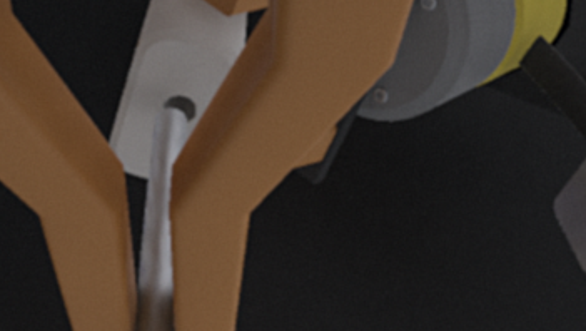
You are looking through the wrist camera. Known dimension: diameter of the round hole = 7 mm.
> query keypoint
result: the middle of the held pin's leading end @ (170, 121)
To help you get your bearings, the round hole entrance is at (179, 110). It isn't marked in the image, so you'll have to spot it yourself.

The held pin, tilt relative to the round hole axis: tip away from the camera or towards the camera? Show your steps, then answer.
If it were straight, the held pin would be seen about 34° from end-on
It's seen about 36° from end-on
Its back end leans 36 - 34 = 2° away from the camera, so its tip points towards the camera
Answer: towards

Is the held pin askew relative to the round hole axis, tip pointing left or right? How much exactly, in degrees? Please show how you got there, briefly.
Tip at (170, 121)
50 mm back along its center line: (156, 308)
If it were straight, that would be at (137, 299)
The difference has a component of 20.6 px right
At about 6.38 px/mm, that's 20.6 / 6.38 = 3.2 mm
Its back end leans asin(3.2 / 50) = 4° that way, so its tip points left
Answer: left, 4 degrees

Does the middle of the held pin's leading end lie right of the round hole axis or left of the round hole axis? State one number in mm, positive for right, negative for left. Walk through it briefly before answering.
Tip at (170, 121), round hole at (179, 110)
Gap along the axis ≈ 6.6 mm
Pushed straight in, it lands at (174, 103)
Its miss has a component of 6.7 px left
Scale that way ≈ 4.81 px/mm
Offset = 6.7 / 4.81 = 1.4 mm
Answer: -1.4

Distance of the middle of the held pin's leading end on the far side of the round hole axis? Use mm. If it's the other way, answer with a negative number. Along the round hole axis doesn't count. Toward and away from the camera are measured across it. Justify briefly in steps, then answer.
Tip at (170, 121), round hole at (179, 110)
Gap along the axis ≈ 6.6 mm
Pushed straight in, it lands at (174, 103)
Its miss has a component of 5.3 px towards the camera
Scale that way ≈ 4.01 px/mm
Offset = 5.3 / 4.01 = 1.3 mm
Answer: -1.3

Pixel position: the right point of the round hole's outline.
(196, 113)

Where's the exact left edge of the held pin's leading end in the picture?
(154, 119)

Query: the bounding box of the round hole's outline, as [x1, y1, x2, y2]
[163, 96, 196, 123]

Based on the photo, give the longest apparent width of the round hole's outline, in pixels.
33 px

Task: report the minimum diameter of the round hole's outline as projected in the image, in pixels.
28 px

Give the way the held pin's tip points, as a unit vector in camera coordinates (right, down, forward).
[0.02, -0.74, 0.67]

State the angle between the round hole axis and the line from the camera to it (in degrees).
33 degrees
